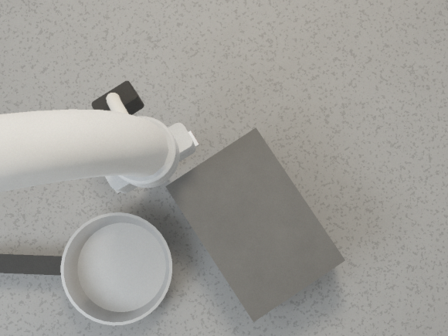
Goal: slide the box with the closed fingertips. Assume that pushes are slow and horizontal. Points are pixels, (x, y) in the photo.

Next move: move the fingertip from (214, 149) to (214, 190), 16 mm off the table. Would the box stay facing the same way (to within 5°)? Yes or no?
No
